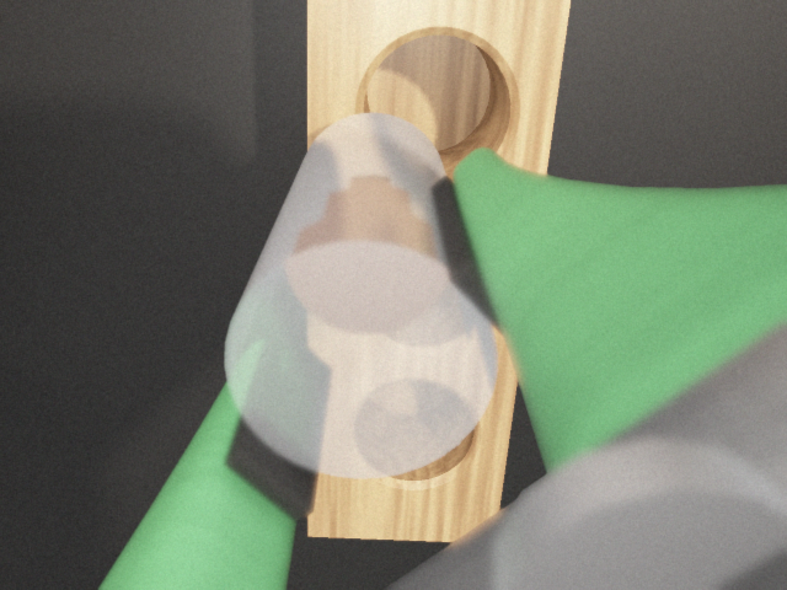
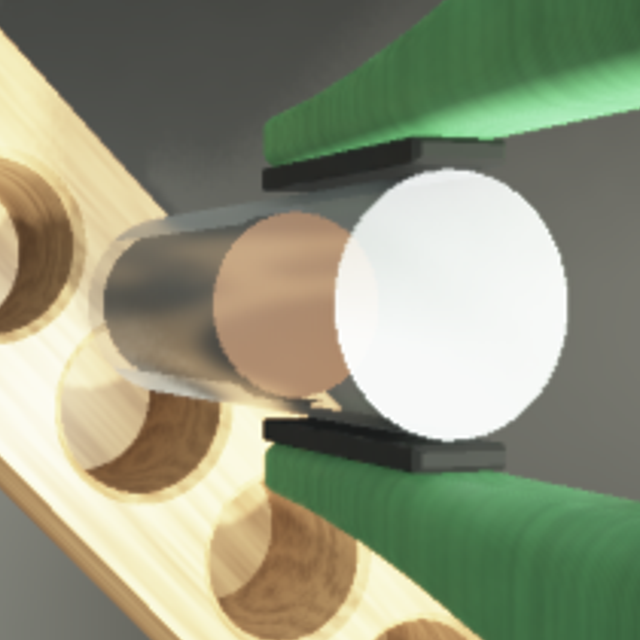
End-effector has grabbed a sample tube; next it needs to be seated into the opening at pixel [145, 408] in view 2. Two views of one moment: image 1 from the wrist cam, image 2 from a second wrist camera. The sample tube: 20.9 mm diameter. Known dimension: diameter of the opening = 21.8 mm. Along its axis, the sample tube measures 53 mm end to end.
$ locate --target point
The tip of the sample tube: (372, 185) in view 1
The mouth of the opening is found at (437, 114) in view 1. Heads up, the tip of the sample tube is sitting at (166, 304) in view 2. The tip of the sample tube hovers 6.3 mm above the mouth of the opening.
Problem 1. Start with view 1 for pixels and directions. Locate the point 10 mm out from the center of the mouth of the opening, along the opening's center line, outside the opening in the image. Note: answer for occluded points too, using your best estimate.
(442, 127)
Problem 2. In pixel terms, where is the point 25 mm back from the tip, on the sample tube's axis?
(368, 244)
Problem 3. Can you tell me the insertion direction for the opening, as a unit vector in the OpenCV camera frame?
[0.01, -0.41, 0.91]
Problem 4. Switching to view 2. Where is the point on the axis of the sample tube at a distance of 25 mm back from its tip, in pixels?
(271, 304)
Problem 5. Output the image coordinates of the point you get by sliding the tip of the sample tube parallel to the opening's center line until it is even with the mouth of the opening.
(145, 304)
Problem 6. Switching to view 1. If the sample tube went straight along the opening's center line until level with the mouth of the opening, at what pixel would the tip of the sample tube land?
(373, 173)
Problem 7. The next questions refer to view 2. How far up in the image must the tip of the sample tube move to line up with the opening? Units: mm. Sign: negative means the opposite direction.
-12.9
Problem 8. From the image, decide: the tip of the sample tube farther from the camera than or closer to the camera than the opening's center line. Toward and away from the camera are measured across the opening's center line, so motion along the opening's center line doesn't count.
Closer
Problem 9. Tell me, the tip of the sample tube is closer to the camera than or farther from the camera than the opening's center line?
Closer
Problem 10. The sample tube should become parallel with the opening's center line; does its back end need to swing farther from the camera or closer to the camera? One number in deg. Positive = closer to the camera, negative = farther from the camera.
0
